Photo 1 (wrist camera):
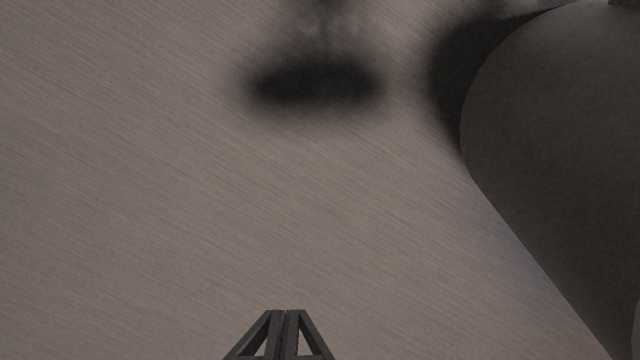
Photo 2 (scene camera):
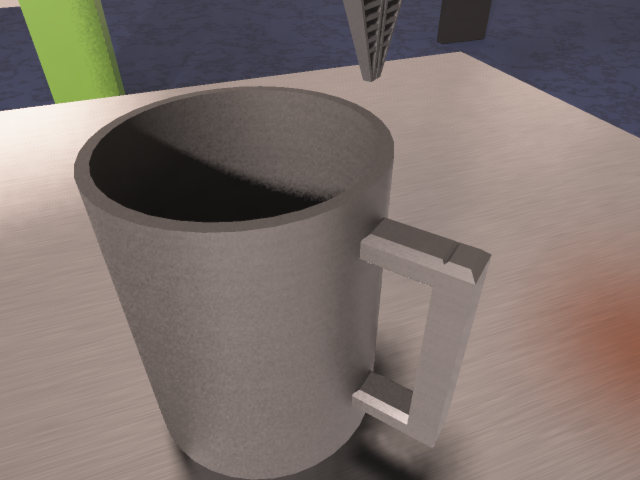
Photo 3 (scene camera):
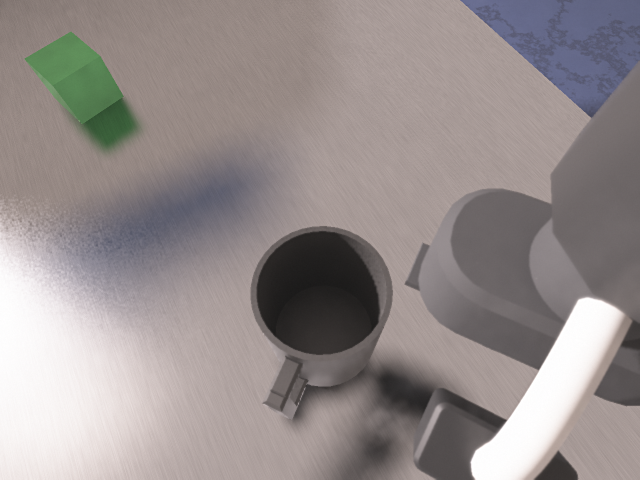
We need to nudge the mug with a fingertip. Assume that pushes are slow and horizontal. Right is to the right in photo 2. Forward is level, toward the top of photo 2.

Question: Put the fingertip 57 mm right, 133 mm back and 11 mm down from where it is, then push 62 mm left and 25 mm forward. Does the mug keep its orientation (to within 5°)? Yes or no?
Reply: Yes
